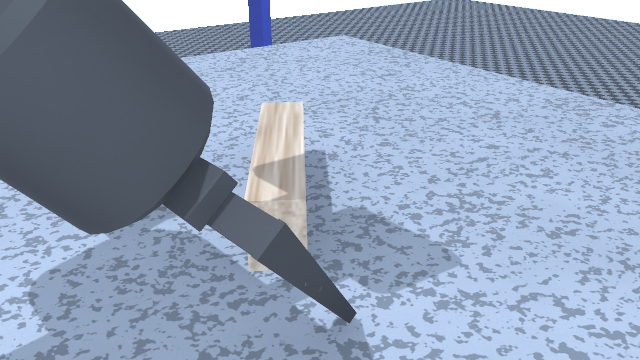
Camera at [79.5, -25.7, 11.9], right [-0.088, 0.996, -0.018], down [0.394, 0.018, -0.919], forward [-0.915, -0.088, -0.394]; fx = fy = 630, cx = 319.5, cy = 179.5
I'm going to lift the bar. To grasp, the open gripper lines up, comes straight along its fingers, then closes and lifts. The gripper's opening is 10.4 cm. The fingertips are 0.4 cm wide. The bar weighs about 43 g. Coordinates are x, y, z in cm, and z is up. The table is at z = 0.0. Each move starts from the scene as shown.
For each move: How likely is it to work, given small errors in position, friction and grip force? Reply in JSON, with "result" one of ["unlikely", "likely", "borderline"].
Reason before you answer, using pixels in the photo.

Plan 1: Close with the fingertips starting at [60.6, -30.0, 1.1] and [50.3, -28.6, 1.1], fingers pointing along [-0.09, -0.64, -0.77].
Open fingertips: [250, 249] and [317, 147]
Their height above the table: 1.1 cm
Way in: clear.
The fingers overlap it by 2.4 cm from their tips.
They meet a corner or a slope.
That's too steep for friction to hold.
Answer: {"result": "unlikely"}

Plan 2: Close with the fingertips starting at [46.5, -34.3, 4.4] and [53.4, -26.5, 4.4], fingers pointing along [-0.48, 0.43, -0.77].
Open fingertips: [218, 64] and [358, 101]
Their height above the table: 4.4 cm
Way in: clear.
Between the pads: nothing. They close 1.9 cm short of it.
Answer: {"result": "unlikely"}
